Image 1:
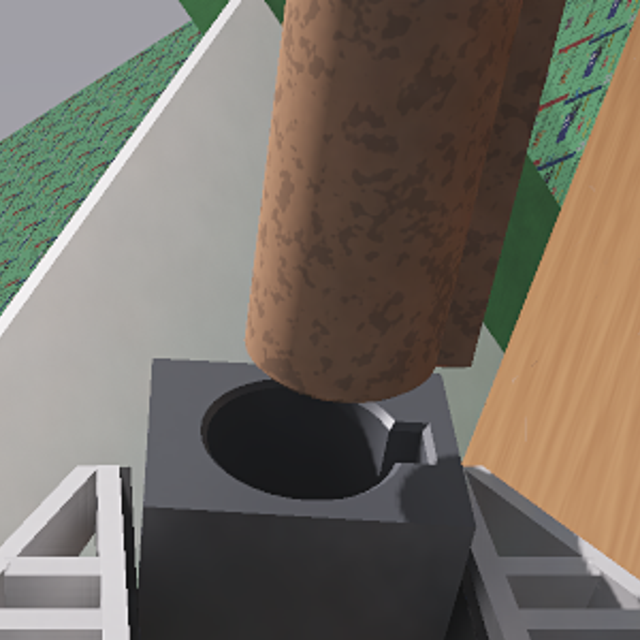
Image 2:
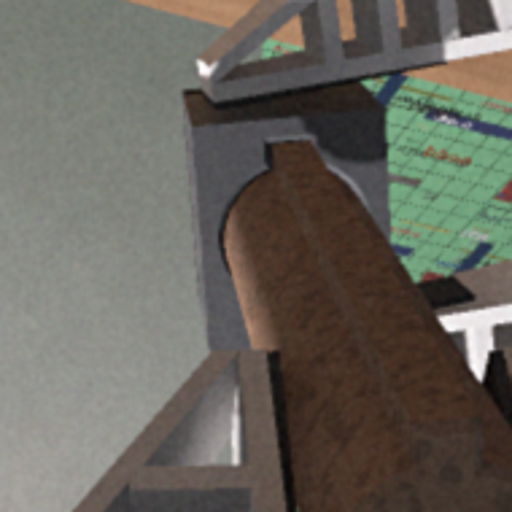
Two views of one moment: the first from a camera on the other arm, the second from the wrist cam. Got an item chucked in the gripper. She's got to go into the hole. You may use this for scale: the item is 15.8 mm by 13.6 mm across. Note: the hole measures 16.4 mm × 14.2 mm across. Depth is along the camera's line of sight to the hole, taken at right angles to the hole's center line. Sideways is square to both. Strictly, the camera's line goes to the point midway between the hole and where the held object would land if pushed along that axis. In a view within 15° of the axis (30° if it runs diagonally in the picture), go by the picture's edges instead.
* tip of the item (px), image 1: (338, 352)
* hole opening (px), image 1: (301, 435)
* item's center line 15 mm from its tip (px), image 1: (374, 156)
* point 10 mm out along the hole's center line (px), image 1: (320, 321)
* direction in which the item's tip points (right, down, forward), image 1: [-0.01, 0.75, 0.66]
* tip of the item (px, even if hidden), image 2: (296, 235)
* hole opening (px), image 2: (295, 234)
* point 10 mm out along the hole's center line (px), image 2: (307, 261)
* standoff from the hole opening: 7.2 mm
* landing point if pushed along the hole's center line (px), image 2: (288, 218)
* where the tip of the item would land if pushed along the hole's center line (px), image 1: (324, 432)
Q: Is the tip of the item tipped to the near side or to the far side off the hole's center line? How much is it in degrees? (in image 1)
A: 0.1° to the far side
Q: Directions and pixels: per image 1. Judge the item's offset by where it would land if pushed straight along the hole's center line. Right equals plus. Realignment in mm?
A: -1.6 mm
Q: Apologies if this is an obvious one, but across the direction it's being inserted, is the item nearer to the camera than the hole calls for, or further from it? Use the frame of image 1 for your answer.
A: further
